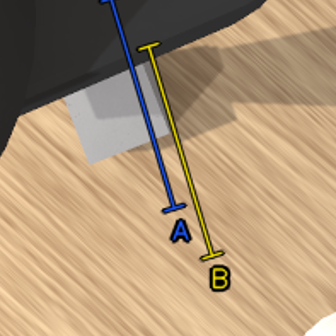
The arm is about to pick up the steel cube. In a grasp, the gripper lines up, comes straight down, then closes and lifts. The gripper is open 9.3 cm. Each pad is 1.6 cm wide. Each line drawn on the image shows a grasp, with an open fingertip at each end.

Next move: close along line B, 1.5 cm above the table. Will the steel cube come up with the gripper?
No.
